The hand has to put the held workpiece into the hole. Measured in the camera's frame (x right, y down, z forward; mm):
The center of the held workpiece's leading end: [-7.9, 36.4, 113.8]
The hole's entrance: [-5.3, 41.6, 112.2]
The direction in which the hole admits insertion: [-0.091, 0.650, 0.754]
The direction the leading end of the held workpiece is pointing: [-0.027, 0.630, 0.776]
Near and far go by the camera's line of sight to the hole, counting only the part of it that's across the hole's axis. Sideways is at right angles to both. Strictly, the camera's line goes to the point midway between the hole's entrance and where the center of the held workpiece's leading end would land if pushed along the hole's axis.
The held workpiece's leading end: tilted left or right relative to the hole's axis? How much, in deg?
right, 3.5°
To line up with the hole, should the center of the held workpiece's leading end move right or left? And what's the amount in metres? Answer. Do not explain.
right, 0.003 m
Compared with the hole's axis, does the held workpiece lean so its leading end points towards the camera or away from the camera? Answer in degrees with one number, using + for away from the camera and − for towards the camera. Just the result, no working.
+2.0
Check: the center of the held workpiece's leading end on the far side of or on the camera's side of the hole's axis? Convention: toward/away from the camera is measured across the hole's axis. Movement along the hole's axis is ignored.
far side
